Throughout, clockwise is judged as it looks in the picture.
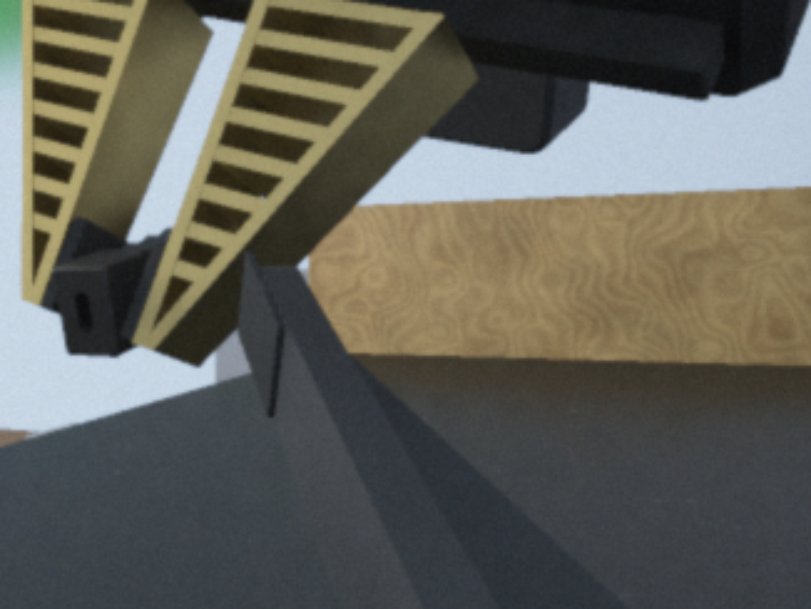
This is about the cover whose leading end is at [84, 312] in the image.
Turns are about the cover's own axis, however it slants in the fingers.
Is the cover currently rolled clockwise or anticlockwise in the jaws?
Anticlockwise

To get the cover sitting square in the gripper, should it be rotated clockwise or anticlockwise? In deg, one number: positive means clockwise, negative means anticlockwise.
17
